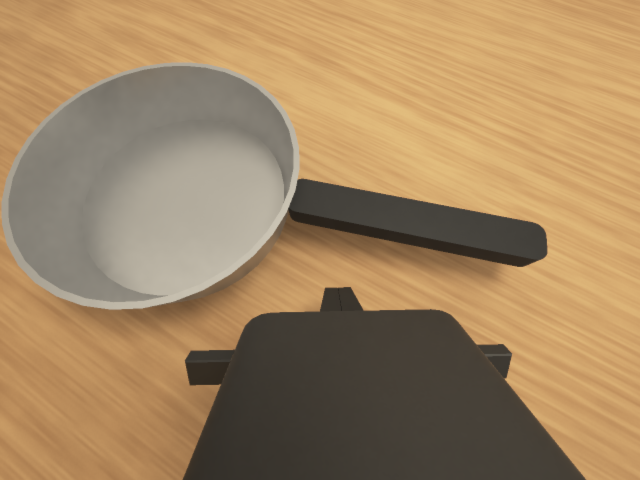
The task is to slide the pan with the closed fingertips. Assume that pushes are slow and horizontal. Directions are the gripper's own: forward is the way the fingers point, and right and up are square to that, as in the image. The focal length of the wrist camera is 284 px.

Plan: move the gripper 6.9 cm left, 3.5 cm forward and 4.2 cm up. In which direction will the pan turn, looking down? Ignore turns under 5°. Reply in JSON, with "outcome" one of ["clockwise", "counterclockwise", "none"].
{"outcome": "none"}

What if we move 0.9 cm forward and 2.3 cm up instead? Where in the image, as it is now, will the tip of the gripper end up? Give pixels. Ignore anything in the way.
(336, 247)

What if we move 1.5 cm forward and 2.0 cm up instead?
(335, 248)
